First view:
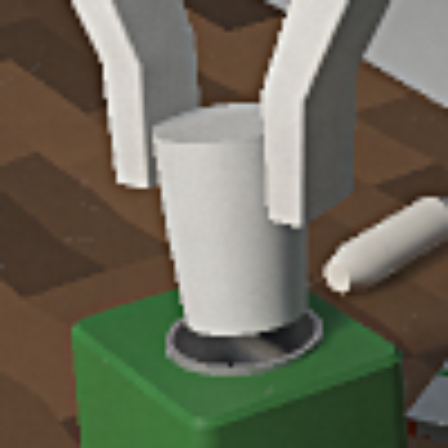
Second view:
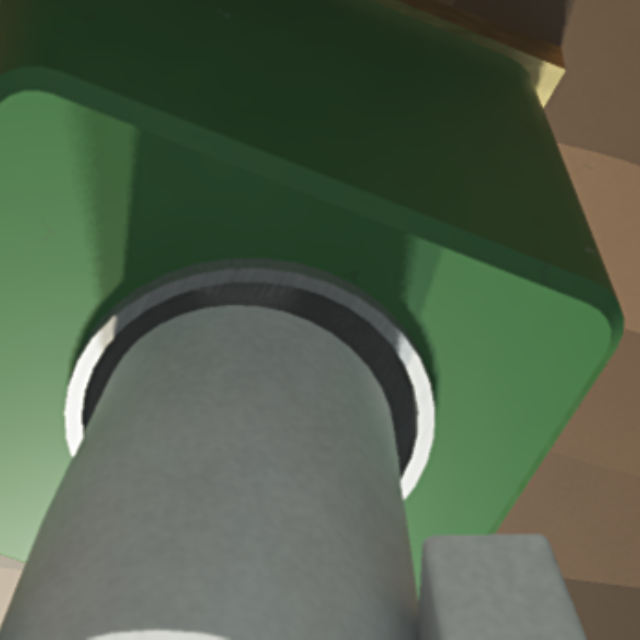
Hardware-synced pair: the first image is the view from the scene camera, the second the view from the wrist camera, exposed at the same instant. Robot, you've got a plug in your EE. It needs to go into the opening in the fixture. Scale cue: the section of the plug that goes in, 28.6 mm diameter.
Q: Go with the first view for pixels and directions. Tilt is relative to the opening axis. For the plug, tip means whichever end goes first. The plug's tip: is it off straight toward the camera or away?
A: Toward, by 7°.

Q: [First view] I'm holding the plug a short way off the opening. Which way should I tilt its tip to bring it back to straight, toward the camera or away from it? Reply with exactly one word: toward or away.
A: away

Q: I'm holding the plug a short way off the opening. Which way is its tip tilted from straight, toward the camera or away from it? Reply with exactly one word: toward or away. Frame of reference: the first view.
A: toward

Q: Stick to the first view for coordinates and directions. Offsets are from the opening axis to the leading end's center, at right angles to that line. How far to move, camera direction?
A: 2 mm toward the camera.

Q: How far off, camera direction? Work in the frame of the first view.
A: 2 mm too far from the camera.

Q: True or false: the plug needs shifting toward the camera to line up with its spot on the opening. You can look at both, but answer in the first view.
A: True

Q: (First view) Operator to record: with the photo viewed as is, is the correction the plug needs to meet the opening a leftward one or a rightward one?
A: Leftward

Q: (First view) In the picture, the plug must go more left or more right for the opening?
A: More left

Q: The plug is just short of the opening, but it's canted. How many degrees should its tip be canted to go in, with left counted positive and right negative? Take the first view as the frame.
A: +2°

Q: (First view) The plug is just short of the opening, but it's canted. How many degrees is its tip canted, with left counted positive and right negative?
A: -2°
